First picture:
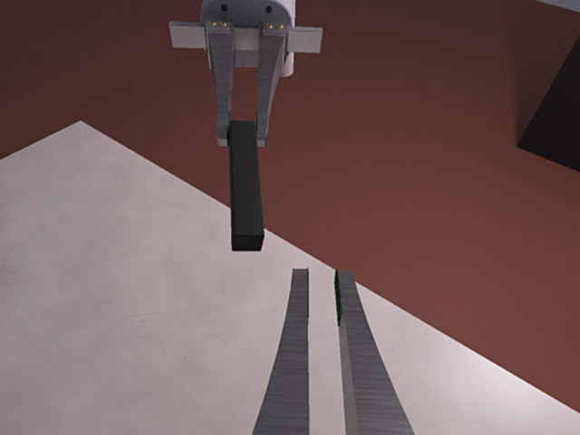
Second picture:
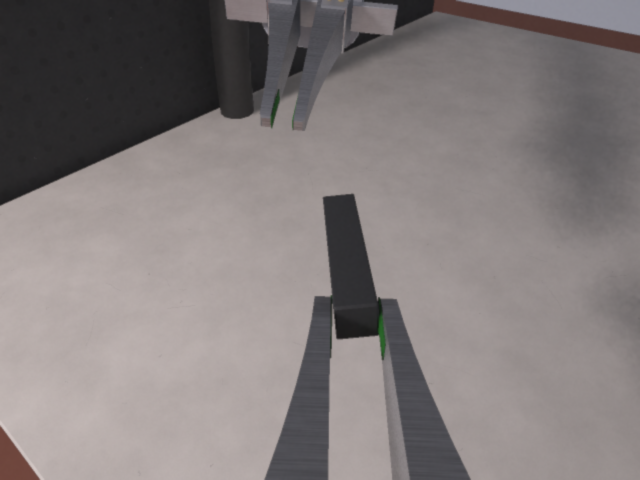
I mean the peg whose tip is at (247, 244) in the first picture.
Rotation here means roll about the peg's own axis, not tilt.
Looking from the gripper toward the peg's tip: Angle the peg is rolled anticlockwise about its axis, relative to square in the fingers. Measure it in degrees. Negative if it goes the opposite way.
6
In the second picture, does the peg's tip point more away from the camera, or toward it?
Away
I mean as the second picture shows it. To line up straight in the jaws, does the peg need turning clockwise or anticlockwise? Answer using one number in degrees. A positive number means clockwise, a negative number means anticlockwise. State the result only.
6
